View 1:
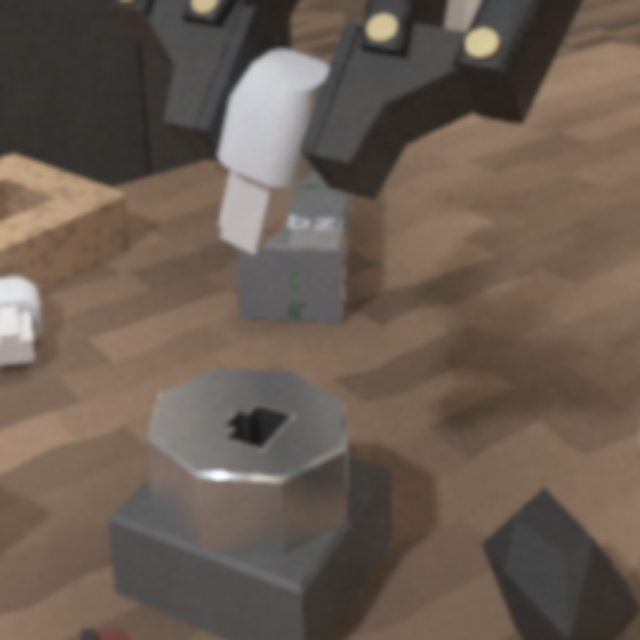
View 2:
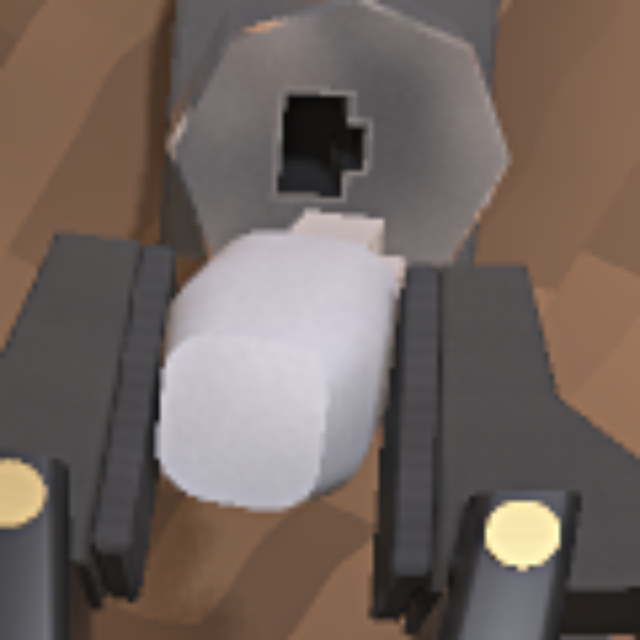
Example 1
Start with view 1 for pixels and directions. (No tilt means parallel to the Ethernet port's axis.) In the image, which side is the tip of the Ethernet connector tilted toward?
Left

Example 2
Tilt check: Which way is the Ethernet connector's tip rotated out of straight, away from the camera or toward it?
The tip is rotated 9° away from the camera.
